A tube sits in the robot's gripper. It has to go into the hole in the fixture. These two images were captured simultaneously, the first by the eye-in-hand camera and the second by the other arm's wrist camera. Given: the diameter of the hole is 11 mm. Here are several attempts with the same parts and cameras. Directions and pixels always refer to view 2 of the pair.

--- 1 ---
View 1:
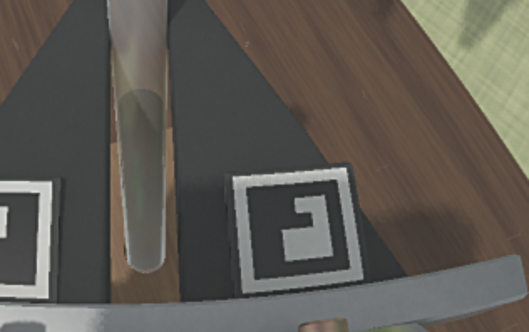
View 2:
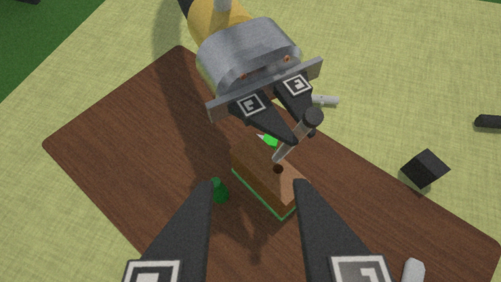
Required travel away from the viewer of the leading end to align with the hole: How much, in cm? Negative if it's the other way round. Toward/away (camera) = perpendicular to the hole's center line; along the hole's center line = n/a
-0.4
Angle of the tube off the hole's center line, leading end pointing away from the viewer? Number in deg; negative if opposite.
13
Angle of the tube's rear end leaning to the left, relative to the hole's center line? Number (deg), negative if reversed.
-10
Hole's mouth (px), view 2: (278, 168)
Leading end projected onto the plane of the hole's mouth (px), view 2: (275, 164)
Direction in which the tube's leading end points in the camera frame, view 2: [-0.11, 0.20, 0.97]

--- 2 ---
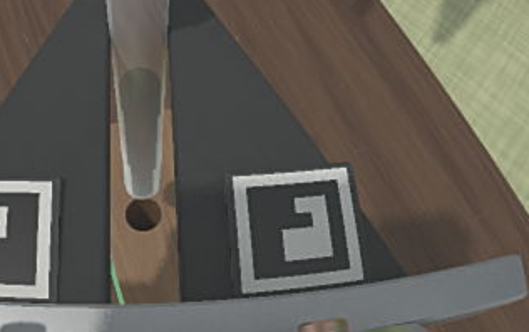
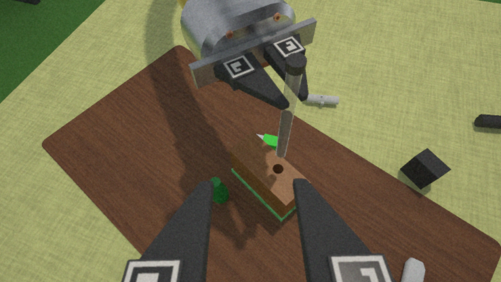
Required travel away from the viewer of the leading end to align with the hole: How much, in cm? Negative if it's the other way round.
0.0
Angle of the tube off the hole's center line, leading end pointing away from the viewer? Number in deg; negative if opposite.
0
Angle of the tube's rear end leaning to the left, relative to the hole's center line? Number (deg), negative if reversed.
0
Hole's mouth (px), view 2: (278, 168)
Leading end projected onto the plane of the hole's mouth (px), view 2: (278, 168)
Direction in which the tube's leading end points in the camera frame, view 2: [0.03, 0.44, 0.90]

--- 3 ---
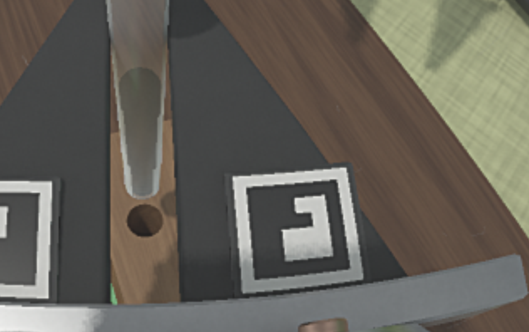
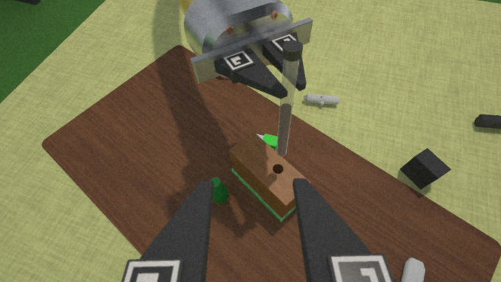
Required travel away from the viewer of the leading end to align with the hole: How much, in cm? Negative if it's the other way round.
-0.1
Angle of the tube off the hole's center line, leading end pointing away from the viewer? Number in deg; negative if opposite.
-5
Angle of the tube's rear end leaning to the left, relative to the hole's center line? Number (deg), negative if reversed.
2
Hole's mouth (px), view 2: (278, 168)
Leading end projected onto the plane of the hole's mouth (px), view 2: (278, 167)
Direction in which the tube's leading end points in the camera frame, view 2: [0.05, 0.52, 0.85]
